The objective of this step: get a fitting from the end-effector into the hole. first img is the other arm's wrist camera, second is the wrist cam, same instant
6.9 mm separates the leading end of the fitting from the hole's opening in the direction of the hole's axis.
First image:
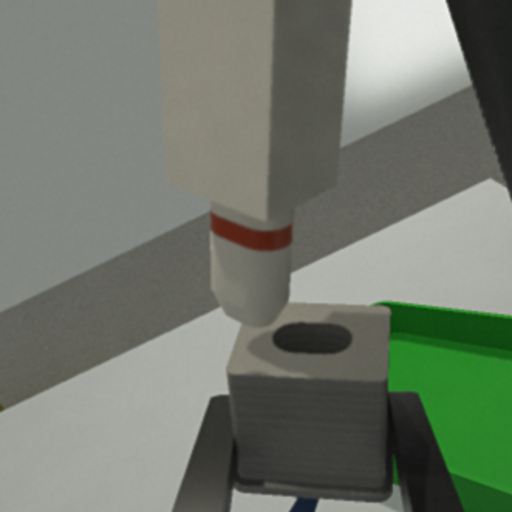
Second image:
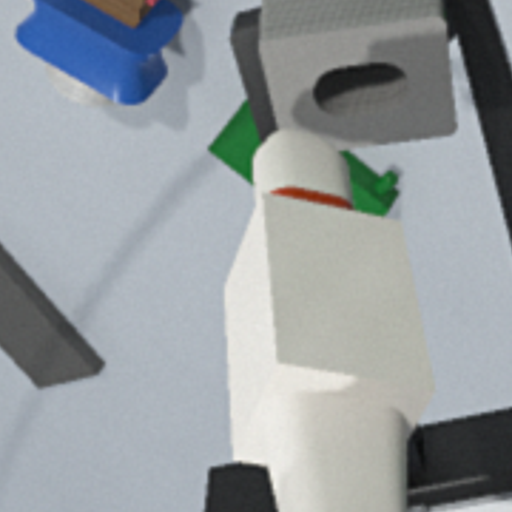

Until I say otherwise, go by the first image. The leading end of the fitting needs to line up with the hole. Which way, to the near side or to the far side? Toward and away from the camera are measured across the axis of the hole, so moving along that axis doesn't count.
Far side
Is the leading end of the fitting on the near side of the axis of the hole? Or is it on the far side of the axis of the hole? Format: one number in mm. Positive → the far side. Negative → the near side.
-1.5
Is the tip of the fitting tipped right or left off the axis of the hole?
Left
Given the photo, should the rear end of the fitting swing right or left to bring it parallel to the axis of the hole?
Left
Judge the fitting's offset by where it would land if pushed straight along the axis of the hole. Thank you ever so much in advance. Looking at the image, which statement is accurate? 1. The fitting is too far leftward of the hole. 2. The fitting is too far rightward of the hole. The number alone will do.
1
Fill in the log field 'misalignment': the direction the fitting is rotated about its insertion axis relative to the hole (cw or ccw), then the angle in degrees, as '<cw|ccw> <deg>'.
cw 29
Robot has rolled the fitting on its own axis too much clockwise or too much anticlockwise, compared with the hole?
clockwise
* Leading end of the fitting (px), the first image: (249, 313)
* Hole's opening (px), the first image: (312, 337)
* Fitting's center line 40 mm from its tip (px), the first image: (255, 64)
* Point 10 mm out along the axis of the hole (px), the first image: (310, 288)
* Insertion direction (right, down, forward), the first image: [0.04, 0.86, 0.51]
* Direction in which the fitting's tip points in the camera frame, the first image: [-0.06, 0.87, 0.50]
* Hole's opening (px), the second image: (361, 90)
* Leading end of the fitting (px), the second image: (298, 148)
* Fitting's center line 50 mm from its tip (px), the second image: (331, 414)
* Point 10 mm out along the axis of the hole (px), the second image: (362, 135)
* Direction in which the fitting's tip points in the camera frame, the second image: [-0.09, -0.71, 0.70]
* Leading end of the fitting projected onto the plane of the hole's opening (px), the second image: (298, 117)
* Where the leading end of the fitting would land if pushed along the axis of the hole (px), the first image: (252, 347)
